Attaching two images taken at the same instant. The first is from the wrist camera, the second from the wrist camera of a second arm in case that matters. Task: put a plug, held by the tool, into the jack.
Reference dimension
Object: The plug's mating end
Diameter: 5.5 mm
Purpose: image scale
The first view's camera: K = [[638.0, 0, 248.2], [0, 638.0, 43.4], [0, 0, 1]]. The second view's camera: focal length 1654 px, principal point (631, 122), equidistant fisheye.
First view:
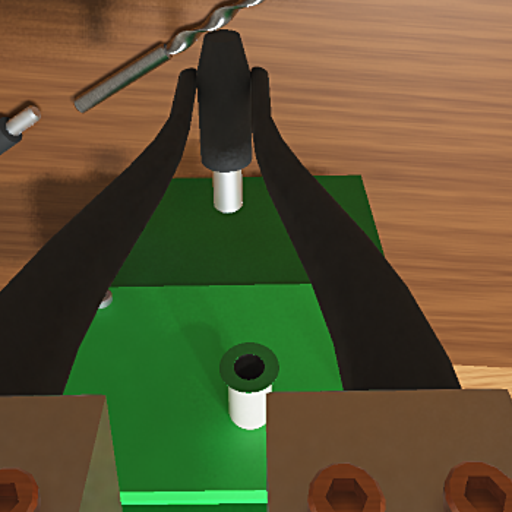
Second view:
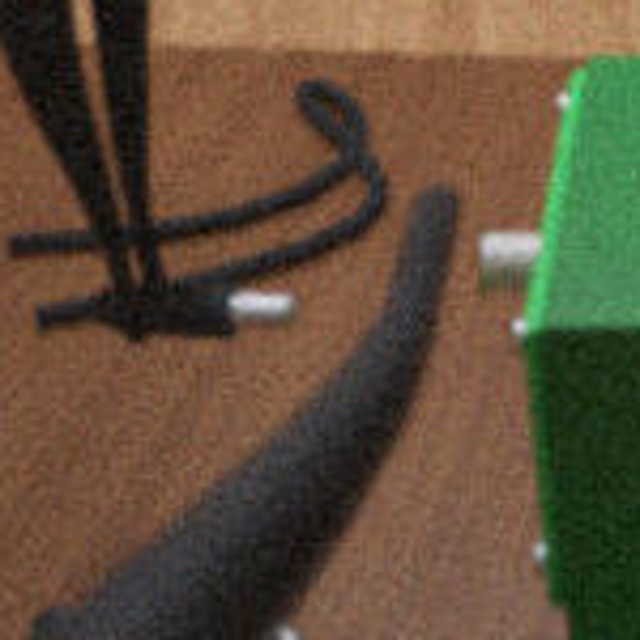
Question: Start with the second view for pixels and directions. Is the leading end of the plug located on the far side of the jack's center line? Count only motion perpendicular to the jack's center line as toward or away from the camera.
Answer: Yes
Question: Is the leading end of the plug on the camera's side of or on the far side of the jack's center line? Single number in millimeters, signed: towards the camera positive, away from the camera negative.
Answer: -1.7
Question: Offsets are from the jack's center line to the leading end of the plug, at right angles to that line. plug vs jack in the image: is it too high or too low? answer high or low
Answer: low
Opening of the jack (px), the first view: (249, 366)
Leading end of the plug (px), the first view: (228, 207)
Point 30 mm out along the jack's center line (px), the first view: (246, 246)
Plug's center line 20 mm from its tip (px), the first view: (225, 115)
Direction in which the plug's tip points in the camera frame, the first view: [0.02, 0.93, 0.38]
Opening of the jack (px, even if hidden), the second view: (485, 262)
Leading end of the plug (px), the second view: (294, 312)
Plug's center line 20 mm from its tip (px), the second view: (182, 310)
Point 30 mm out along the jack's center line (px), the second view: (307, 261)
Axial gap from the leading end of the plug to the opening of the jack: 32.7 mm
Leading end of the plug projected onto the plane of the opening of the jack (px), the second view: (486, 314)
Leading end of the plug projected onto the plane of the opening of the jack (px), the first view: (233, 334)
